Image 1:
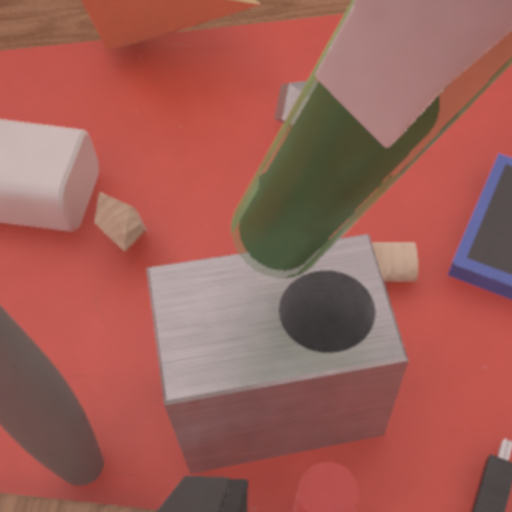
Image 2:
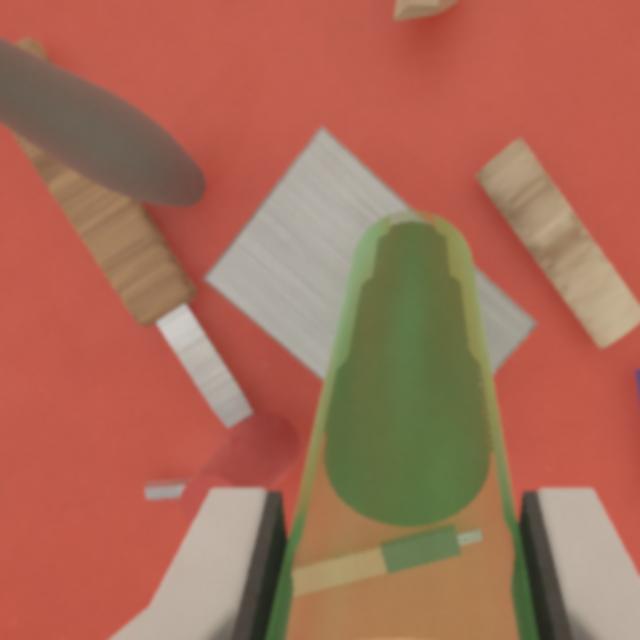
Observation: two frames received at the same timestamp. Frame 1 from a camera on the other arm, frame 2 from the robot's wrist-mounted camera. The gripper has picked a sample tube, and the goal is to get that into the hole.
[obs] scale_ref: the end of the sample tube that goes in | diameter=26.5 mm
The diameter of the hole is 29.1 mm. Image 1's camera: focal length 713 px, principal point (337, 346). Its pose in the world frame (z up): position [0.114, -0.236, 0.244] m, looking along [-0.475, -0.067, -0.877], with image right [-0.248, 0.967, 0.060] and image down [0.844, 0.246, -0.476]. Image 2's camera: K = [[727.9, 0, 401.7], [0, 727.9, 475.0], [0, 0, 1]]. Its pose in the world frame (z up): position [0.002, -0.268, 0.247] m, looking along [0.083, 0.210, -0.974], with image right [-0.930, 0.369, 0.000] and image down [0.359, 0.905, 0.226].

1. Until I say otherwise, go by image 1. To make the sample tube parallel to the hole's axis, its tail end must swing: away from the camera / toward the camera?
Away
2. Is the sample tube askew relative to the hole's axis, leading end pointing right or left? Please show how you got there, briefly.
Leading end at (277, 234)
50 mm back along its center line: (340, 149)
If it were straight, that would be at (273, 93)
The difference has a component of 68.6 px right
At about 4.63 px/mm, that's 68.6 / 4.63 = 14.8 mm
Its tail end leans asin(14.8 / 50) = 17° that way, so its leading end points left
Final answer: Left
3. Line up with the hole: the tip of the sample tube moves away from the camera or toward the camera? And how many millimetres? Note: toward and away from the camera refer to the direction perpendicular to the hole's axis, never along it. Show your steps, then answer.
Leading end at (277, 234), hole at (327, 310)
Gap along the axis ≈ 22.3 mm
Pushed straight in, it lands at (278, 279)
Its miss has a component of 29.6 px away from the camera
Scale that way ≈ 2.78 px/mm
Offset = 29.6 / 2.78 = 10.6 mm
Final answer: Toward, 10.6 mm
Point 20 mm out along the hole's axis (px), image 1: (330, 272)
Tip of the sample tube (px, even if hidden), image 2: (411, 271)
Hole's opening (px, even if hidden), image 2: (411, 351)
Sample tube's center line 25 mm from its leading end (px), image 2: (410, 317)
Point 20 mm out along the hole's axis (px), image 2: (412, 356)
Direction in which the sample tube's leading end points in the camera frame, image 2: [0.02, -0.58, 0.82]
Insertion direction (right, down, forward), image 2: [0.00, -0.23, 0.97]
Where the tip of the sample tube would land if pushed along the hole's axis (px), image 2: (410, 275)
